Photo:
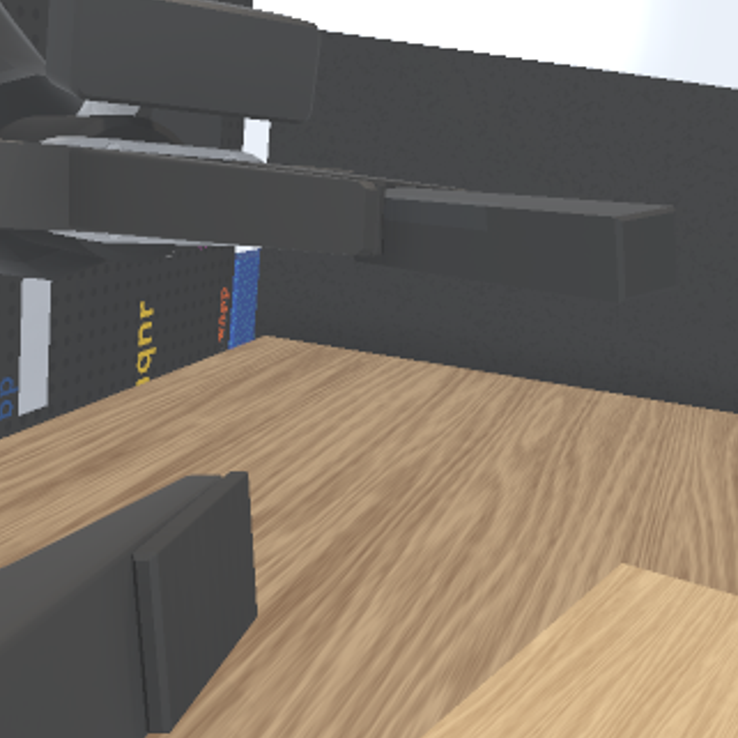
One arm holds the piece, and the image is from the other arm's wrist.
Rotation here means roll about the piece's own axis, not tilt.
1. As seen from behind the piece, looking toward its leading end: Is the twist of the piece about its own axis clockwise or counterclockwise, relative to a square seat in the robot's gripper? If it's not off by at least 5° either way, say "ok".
Clockwise
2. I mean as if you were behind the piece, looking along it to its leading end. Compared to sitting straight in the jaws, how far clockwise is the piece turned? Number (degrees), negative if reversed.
10
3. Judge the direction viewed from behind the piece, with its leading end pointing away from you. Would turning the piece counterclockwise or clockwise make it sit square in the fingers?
Counterclockwise
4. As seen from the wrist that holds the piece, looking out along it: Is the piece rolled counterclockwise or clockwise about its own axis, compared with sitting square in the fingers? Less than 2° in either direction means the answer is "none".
Clockwise
